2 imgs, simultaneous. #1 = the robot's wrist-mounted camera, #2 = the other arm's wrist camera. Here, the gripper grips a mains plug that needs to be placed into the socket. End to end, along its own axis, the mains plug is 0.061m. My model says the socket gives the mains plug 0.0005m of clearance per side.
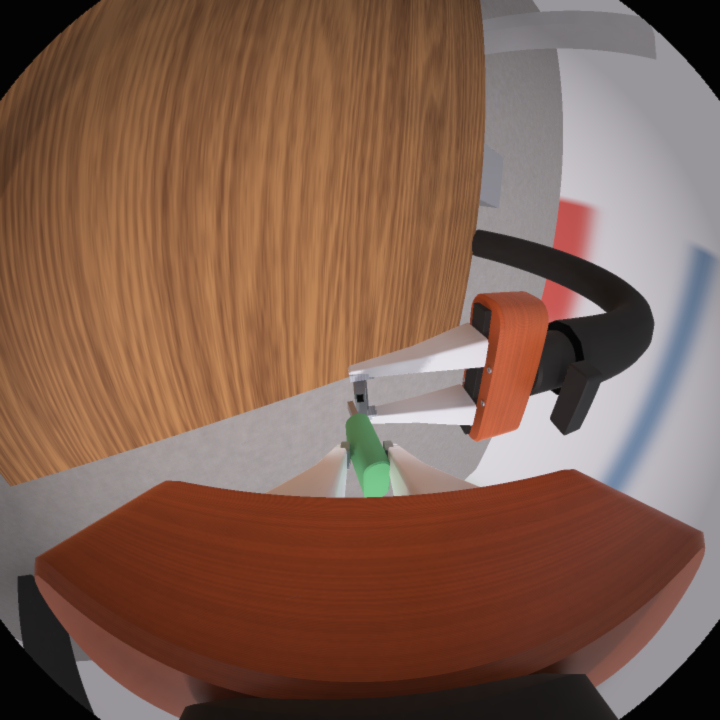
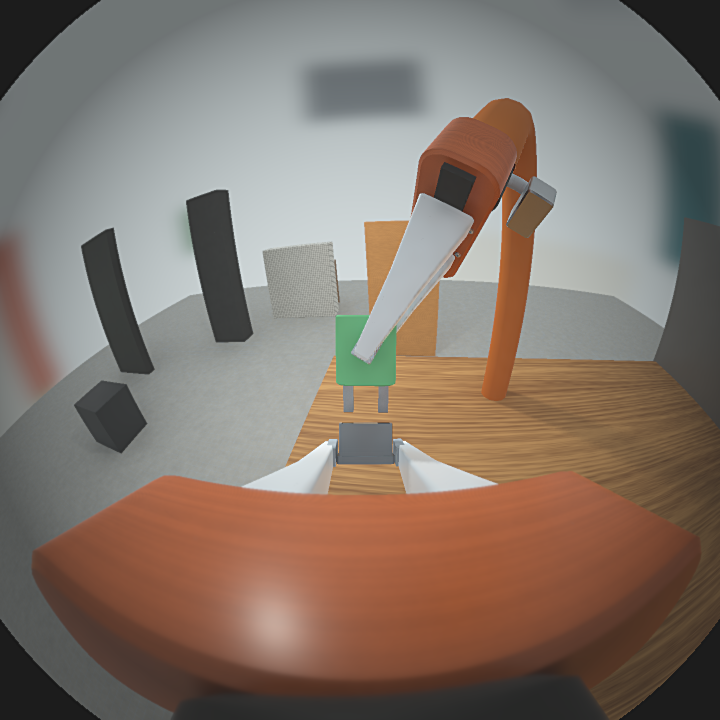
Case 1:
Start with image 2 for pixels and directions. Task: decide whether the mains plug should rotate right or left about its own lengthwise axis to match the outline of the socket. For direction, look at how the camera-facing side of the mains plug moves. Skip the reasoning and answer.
right
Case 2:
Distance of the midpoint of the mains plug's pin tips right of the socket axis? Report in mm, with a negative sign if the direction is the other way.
0
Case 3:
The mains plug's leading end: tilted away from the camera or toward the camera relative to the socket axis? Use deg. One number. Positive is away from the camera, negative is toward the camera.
15
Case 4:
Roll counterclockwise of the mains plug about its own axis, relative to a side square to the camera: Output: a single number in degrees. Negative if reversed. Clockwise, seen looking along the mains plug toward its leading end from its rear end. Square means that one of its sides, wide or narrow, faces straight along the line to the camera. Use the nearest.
-3
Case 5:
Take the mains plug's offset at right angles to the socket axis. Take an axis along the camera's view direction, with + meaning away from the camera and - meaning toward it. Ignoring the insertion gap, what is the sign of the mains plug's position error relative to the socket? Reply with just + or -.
+
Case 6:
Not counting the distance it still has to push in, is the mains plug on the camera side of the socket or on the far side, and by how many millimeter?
On the far side, 8 mm.
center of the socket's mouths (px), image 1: [361, 409]
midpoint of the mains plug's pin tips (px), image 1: [350, 416]
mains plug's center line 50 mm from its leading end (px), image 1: [371, 468]
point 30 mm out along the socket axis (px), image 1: [362, 439]
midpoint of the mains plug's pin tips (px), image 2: [365, 412]
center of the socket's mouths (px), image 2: [365, 423]
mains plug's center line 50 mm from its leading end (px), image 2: [365, 333]
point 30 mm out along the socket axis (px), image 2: [365, 374]
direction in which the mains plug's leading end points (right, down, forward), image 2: [0.00, 0.99, 0.14]
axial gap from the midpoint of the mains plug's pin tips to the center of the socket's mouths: 6 mm
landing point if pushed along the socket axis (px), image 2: [365, 421]
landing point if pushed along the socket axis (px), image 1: [350, 410]
